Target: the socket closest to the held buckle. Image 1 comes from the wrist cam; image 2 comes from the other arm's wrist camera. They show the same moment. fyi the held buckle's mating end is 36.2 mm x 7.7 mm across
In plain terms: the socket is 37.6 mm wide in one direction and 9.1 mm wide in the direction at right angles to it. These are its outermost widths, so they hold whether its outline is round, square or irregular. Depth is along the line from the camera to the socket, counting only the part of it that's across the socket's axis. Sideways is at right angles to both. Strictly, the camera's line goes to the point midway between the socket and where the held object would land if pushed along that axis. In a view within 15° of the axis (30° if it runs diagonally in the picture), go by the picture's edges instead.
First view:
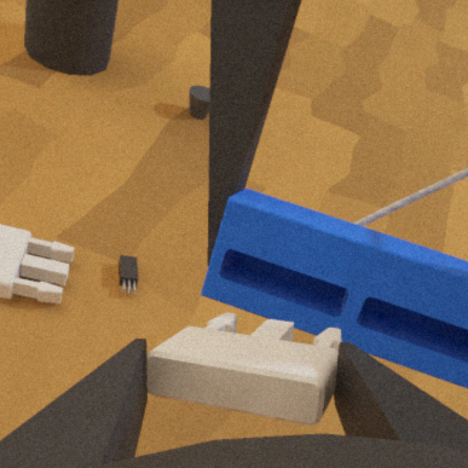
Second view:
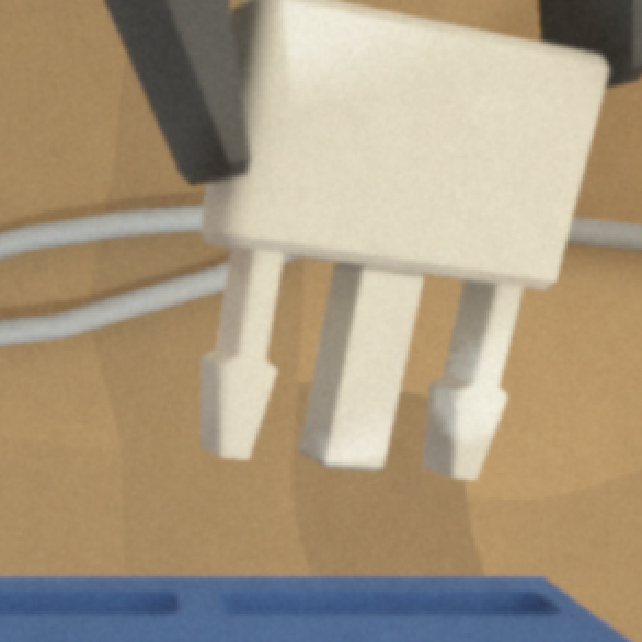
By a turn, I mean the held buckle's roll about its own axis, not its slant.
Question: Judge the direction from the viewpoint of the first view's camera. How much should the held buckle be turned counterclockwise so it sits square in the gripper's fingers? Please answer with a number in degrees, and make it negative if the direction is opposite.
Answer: 2
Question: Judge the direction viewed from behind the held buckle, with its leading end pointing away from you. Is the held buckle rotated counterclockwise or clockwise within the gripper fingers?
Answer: clockwise
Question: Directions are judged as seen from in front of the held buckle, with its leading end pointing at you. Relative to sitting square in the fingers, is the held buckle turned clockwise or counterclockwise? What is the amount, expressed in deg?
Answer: 2° counterclockwise
